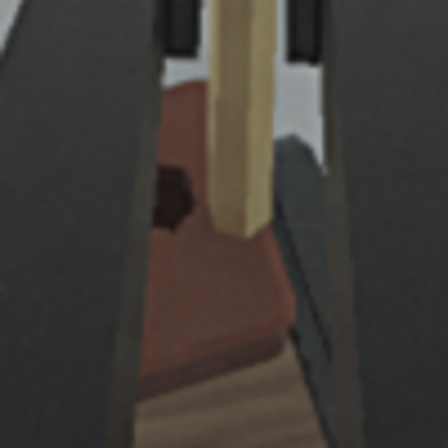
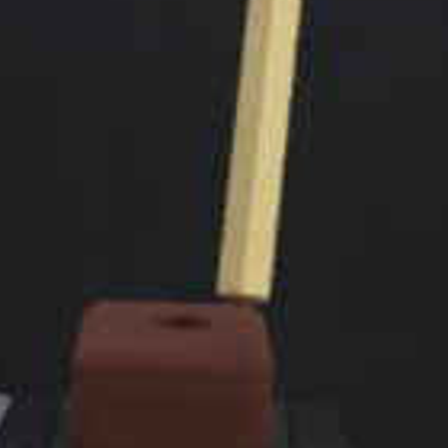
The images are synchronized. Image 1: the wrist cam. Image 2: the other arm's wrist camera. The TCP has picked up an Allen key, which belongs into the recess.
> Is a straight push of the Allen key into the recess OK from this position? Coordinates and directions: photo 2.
Not yet. Tilt the Allen key's rear end 5 degrees to the left and 17 degrees toward the viewer, pivoting on its leading end. Twist it 6 degrees anticlockwise, as seen from its rear end. Shift the Allen key 5.2 mm to the left and 3.2 mm away from the viewer. Then push it straight in.
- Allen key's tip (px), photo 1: x=239, y=212
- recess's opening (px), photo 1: x=162, y=196
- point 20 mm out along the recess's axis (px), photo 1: x=160, y=138
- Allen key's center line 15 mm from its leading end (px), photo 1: x=241, y=105
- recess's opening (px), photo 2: x=182, y=321
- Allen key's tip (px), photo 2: x=242, y=299
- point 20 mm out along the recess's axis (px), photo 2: x=187, y=94
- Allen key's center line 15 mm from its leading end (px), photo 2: x=261, y=126
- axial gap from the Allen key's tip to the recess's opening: 2.9 mm
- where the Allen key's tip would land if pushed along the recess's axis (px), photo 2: x=241, y=332
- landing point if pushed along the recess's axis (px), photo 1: x=238, y=219
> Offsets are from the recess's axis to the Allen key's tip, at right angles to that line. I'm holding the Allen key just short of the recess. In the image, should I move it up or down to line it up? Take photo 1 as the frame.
up
